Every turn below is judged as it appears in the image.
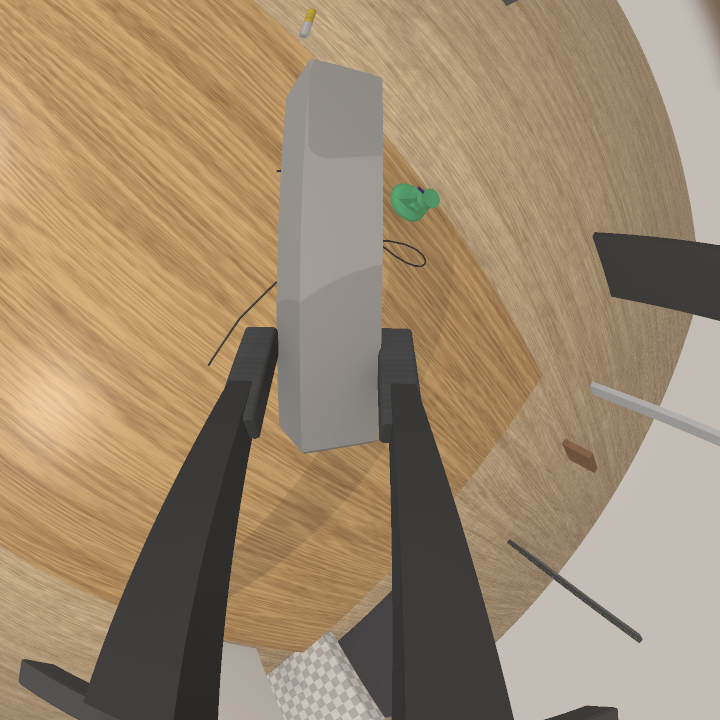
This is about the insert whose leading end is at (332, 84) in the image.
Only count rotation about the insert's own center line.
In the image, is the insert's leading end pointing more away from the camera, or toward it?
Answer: away

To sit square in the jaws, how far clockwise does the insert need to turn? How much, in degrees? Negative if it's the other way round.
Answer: -27
